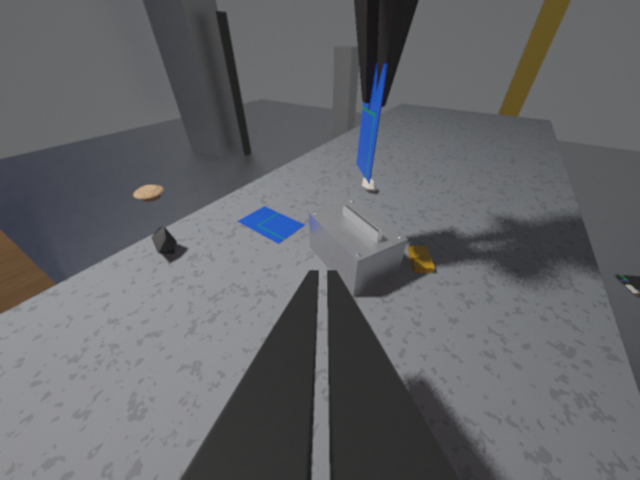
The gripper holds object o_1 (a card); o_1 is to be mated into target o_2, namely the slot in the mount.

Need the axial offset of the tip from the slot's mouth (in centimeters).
4.44 cm

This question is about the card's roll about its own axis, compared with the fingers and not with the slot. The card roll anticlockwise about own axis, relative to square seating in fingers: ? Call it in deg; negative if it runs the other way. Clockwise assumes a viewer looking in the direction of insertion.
-25.3

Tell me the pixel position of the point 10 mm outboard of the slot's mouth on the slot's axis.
(362, 209)

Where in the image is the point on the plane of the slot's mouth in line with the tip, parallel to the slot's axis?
(358, 212)

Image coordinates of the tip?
(362, 173)

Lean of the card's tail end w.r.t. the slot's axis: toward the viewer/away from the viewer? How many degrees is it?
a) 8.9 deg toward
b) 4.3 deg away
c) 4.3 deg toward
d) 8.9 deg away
b

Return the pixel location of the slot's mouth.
(361, 217)

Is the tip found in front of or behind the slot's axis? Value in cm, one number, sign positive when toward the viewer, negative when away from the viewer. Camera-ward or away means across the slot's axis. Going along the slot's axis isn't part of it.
-0.82

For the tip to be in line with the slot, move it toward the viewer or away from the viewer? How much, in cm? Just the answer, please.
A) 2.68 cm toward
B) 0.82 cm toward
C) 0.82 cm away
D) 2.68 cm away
B

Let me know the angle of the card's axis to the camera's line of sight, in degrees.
70.6 deg

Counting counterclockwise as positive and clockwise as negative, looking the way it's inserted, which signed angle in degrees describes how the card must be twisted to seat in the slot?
25.2°
